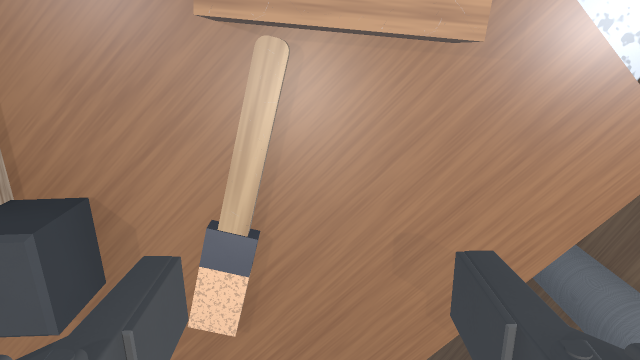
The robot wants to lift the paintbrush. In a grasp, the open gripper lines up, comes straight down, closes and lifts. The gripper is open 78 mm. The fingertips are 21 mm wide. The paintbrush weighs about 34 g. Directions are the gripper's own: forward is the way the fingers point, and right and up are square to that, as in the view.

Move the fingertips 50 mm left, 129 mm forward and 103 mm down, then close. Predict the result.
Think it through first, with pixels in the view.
Open fingertips: [184, 320] and [303, 318]
Their height above the table: 4 mm
Way in: clear.
The fingers overlap it by 8 mm from their tips.
Width at the pads: 32 mm
Once gripped, the pads press on it head-on.
Weight: about 34 g
Center of mass: [237, 214], 75 mm horizontally from the middle of where it's gripped
The pads can hold that.
Answer: It's held firmly, and lifts cleanly.
